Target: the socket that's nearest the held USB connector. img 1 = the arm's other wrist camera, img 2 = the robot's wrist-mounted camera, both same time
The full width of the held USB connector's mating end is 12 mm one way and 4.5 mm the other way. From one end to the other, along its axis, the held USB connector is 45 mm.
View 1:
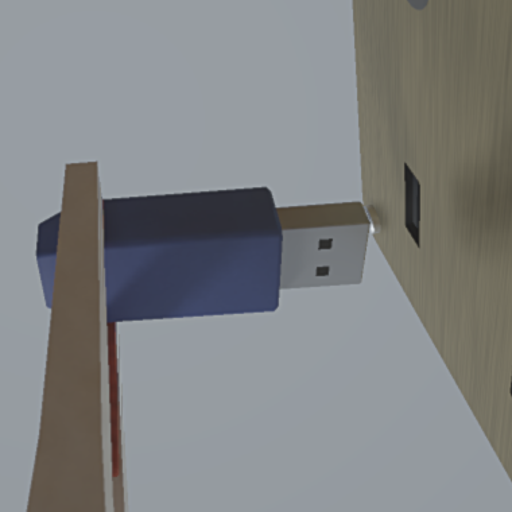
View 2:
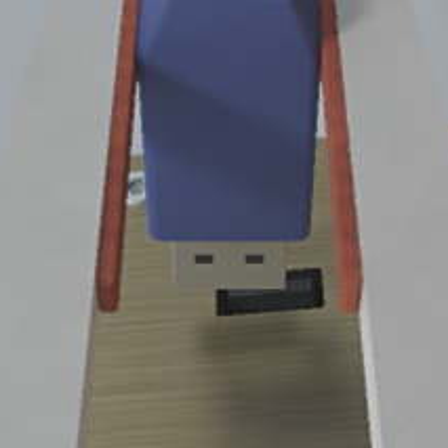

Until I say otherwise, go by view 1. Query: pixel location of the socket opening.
x=412, y=205

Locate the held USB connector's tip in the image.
x=361, y=243

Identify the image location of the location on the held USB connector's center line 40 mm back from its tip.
x=75, y=263

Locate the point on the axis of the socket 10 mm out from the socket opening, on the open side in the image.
x=339, y=223

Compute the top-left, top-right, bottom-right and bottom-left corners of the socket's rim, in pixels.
x=404, y=160, x=420, y=183, x=419, y=249, x=404, y=226

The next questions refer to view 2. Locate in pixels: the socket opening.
x=269, y=291

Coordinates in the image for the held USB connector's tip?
x=229, y=271

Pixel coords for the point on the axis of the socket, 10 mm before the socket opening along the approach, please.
x=258, y=247

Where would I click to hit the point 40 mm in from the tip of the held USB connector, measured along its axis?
x=229, y=11

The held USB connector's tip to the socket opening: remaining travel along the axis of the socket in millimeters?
8 mm

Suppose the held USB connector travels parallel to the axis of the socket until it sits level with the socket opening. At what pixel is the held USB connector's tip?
x=238, y=304

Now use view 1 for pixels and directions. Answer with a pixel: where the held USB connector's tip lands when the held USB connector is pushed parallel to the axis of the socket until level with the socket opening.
x=415, y=230

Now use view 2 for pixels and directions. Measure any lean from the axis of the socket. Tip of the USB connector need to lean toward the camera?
No

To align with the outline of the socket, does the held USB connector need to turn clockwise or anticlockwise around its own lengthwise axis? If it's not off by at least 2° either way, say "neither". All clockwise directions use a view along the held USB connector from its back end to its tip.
neither

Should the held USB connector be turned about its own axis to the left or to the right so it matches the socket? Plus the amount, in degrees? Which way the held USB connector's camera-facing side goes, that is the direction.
Right, 1°

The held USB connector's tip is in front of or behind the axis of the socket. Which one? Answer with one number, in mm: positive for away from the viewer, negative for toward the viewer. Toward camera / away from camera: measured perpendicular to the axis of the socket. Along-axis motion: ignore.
0

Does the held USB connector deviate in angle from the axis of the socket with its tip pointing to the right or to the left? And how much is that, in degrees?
Left, 9°

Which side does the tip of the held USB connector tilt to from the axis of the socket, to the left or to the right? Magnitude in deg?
Left, 9°

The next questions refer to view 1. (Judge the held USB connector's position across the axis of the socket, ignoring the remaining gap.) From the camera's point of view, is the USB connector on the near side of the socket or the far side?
The far side.

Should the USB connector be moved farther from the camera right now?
No
